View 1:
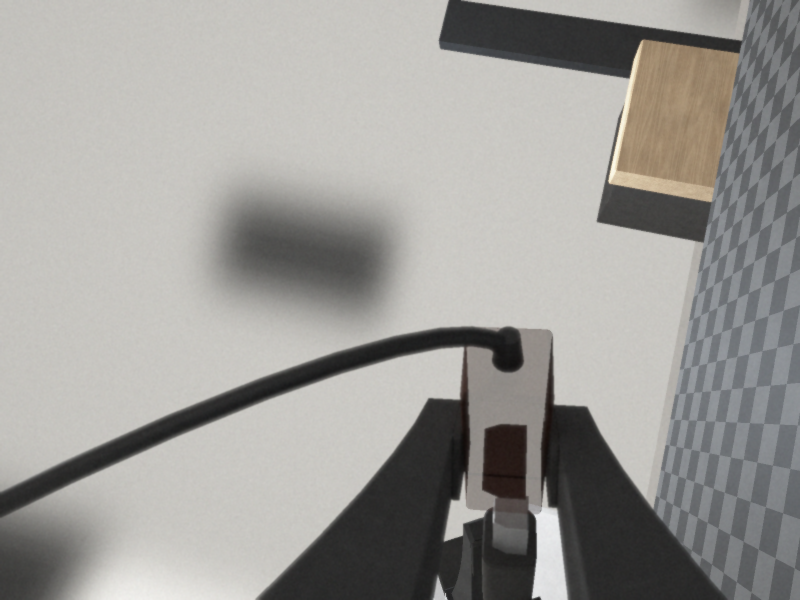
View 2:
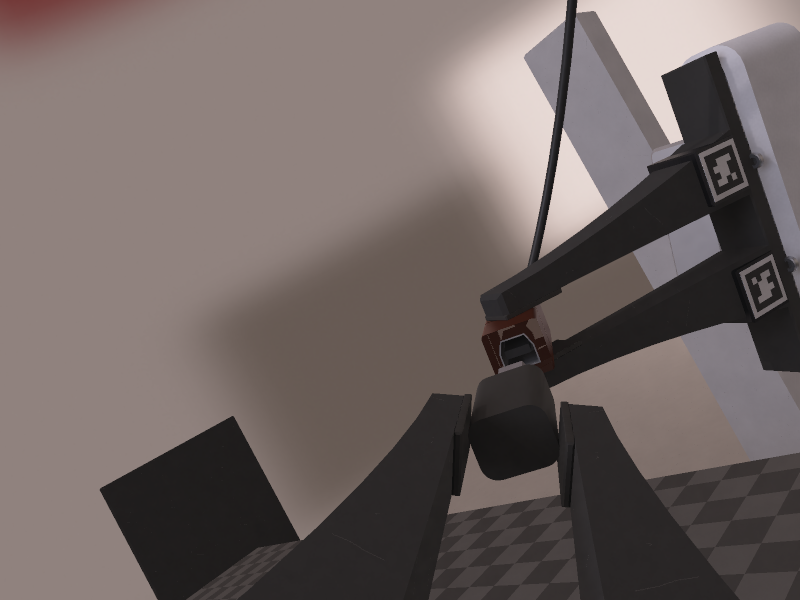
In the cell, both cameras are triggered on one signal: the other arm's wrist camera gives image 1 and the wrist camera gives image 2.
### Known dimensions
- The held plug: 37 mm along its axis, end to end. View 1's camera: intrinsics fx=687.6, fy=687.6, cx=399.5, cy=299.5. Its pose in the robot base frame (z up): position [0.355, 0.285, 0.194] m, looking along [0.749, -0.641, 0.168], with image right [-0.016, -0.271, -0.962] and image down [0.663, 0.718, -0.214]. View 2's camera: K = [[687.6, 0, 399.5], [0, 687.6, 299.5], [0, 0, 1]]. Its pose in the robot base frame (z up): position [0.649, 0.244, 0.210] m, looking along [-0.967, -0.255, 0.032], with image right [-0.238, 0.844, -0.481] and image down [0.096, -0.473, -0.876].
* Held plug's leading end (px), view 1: (510, 511)
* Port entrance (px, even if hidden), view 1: (504, 476)
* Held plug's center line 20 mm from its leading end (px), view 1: (508, 551)
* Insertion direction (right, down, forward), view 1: [-0.09, -0.68, -0.72]
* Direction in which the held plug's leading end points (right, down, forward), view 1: [-0.09, -0.69, -0.72]
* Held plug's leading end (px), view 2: (516, 378)
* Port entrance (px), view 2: (517, 352)
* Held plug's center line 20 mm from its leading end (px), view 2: (514, 409)
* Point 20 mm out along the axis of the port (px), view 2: (516, 377)
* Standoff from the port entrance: 15.9 mm
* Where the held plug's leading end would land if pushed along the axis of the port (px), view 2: (517, 359)
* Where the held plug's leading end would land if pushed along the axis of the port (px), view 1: (512, 473)
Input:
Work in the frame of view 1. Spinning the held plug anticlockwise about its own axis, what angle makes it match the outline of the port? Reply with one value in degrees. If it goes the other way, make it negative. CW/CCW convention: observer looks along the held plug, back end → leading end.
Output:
0
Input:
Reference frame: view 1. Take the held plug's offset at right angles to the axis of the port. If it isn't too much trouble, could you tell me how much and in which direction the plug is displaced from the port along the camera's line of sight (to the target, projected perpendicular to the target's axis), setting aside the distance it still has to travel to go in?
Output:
0.7 mm away from the camera
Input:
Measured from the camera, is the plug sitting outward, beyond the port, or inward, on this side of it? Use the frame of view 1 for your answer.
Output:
Outward
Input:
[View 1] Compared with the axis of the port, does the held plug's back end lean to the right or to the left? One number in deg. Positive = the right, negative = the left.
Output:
0
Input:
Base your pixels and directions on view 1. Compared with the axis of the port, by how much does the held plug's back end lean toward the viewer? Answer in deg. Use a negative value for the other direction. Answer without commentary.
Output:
0
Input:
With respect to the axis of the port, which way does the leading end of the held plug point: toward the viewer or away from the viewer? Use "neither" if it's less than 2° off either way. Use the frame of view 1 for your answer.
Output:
neither
